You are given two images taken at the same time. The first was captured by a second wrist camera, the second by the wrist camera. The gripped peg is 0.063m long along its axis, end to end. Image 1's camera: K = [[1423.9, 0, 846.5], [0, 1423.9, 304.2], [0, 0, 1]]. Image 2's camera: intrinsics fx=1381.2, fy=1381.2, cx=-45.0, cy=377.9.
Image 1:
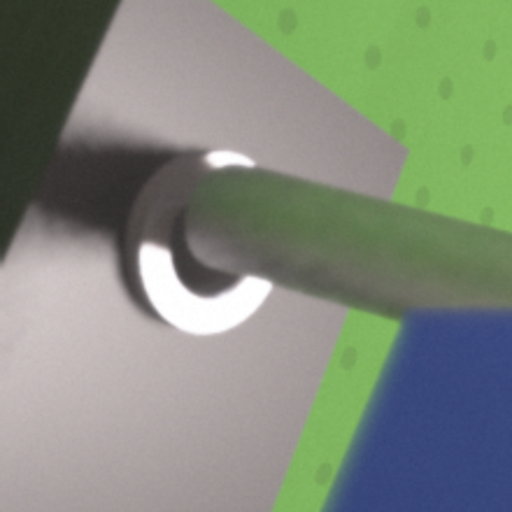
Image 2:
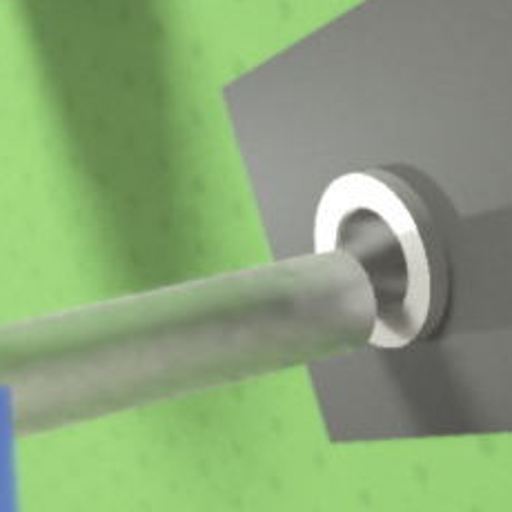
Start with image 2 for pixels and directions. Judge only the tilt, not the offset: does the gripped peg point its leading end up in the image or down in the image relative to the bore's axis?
Down
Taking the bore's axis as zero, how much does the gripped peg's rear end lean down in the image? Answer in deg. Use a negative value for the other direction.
-4
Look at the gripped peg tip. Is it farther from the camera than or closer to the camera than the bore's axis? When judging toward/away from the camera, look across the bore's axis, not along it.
Farther
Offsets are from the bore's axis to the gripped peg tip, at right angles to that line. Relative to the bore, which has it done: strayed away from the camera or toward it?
away
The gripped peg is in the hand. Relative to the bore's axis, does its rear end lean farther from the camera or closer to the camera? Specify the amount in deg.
Closer, 3°
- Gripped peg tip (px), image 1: [220, 213]
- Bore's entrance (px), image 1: [216, 243]
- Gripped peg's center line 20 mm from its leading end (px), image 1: [454, 277]
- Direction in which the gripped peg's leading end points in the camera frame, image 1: [-0.92, -0.24, 0.31]
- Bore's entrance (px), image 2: [370, 262]
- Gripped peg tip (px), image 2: [348, 299]
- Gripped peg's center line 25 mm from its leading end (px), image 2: [47, 372]
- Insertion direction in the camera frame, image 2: [0.91, -0.29, 0.29]
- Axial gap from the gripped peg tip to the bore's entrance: 1.5 mm
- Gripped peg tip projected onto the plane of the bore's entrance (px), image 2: [365, 293]
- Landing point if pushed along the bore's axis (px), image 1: [205, 210]
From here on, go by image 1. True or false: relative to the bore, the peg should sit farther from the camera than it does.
True
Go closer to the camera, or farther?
Farther.
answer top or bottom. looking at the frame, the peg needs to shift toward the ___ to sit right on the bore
bottom
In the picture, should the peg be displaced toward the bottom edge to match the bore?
Yes
